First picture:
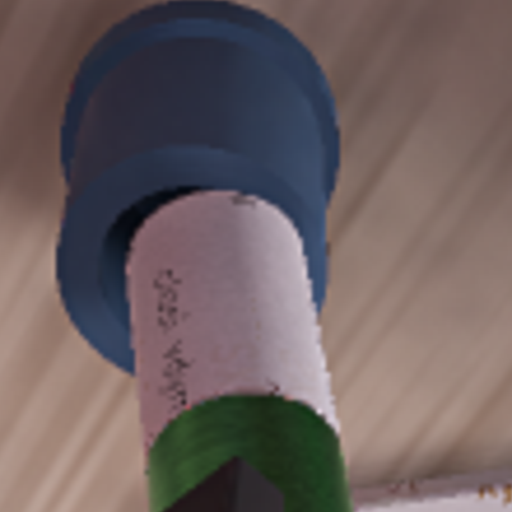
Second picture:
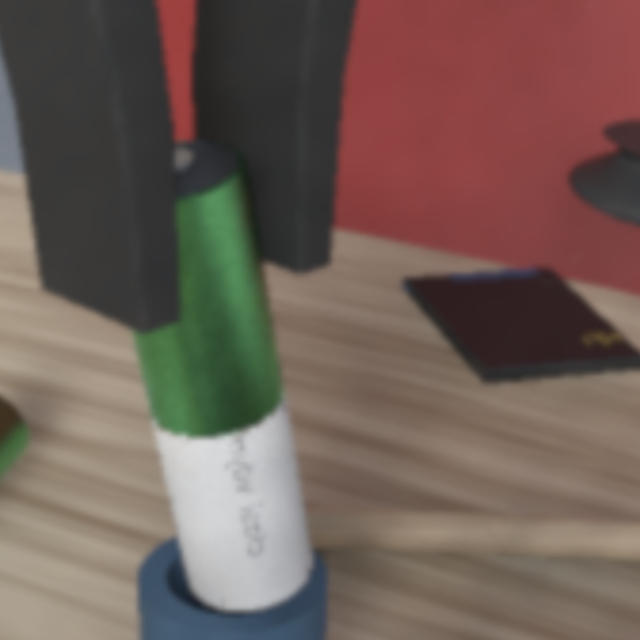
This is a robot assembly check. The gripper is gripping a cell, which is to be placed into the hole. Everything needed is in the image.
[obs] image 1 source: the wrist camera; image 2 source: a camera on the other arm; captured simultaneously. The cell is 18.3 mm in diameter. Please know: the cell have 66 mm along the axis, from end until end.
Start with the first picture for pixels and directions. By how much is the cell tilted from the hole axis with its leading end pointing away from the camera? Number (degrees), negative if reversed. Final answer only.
-8
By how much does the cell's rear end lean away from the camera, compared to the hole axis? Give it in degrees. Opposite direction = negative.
8
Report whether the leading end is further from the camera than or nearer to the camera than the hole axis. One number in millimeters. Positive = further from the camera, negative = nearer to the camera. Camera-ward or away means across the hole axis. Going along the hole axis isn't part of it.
-2.9
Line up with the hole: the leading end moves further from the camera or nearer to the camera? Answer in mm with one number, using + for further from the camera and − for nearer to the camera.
2.9
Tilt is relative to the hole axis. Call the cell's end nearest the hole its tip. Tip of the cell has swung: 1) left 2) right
1
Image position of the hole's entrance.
(192, 273)
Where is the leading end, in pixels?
(214, 264)
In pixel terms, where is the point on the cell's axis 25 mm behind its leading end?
(238, 427)
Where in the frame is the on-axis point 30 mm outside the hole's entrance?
(181, 434)
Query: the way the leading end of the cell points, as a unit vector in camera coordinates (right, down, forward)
[-0.11, -0.75, 0.65]
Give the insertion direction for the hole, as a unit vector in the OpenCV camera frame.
[0.00, -0.66, 0.75]
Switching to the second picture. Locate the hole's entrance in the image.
(232, 576)
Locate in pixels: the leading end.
(250, 569)
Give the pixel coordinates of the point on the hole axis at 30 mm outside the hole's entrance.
(230, 398)
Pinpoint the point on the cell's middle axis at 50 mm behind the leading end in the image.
(192, 274)
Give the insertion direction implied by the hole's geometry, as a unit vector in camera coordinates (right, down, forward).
[0.01, 0.80, 0.61]
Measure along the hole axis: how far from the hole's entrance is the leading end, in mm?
2.8 mm
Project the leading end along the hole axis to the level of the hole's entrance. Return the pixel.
(250, 585)
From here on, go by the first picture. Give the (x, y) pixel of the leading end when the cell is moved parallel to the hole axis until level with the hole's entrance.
(215, 250)
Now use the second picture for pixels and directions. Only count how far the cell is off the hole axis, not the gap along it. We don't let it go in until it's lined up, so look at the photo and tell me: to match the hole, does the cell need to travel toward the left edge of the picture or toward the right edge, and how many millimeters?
Toward the left edge, 2.7 mm
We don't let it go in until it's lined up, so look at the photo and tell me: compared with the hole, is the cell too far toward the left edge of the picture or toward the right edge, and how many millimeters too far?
Toward the right edge, 2.7 mm
